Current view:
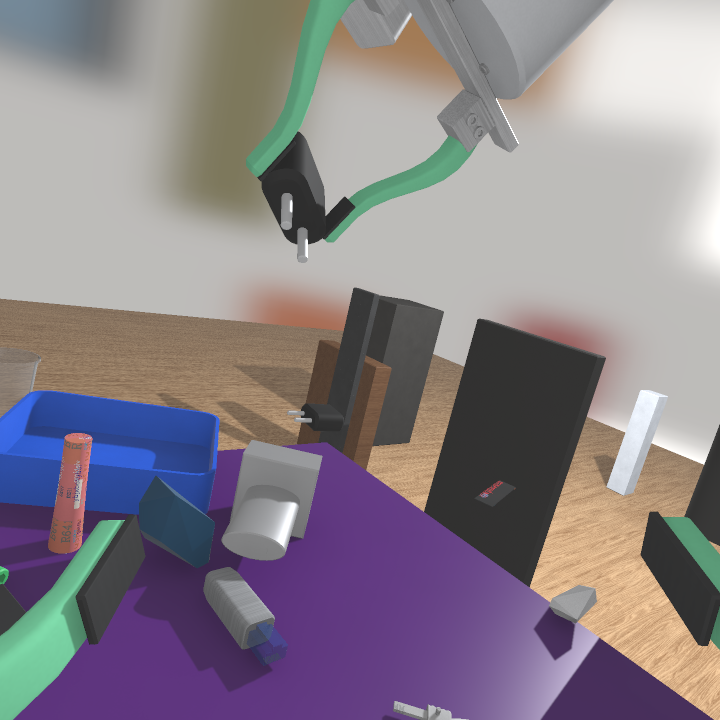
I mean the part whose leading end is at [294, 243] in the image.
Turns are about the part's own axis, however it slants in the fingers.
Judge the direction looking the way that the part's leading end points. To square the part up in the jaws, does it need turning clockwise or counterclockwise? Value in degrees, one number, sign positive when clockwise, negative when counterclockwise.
20
